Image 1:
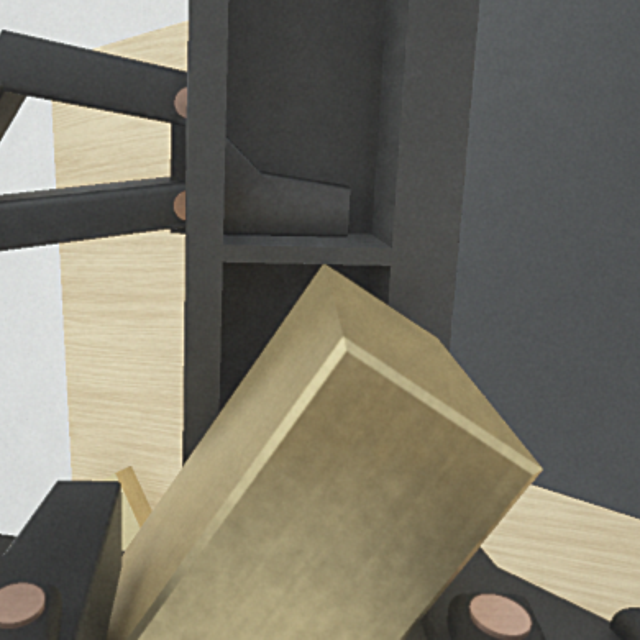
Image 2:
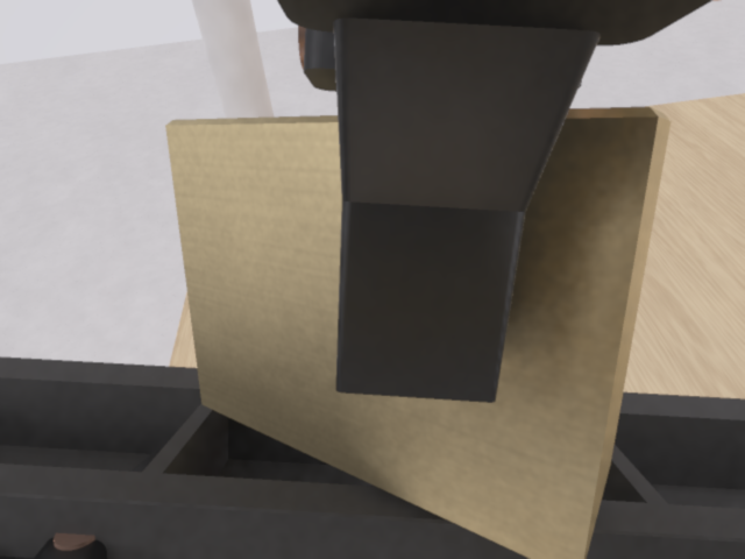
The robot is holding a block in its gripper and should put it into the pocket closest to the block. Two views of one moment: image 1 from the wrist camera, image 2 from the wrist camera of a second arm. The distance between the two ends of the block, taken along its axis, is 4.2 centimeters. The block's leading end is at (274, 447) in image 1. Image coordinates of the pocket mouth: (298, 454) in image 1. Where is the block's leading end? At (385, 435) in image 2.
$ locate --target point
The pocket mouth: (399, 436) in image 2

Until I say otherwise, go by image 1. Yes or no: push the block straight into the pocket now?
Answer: No. Swing the block's rear end 6° to the right and 4° further from the camera, pivoting on its leading end. Twist it 32° anticlockwise, as seen from its rear end. Shift the block 3 mm to the right and 3 mm further from the camera. Then push it straight in.
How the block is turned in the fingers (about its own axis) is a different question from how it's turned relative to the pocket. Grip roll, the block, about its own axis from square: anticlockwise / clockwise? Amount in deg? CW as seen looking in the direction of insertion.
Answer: clockwise, 32°
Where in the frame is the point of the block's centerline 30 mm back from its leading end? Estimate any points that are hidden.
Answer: (263, 569)
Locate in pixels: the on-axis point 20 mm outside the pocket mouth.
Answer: (317, 533)
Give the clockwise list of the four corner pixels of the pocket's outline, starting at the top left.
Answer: (222, 262), (391, 265), (366, 628), (214, 624)
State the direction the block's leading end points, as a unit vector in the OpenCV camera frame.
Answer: [0.13, -0.12, 0.98]
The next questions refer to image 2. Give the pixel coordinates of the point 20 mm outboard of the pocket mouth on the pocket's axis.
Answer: (408, 304)
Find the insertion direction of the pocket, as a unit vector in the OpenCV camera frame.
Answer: [-0.05, 0.98, 0.19]
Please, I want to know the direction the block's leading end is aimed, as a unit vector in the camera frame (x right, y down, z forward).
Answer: [0.01, 0.95, 0.30]
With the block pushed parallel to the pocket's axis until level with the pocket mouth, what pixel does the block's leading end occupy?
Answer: (384, 450)
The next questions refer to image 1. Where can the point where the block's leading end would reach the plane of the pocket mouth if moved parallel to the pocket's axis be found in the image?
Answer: (272, 440)
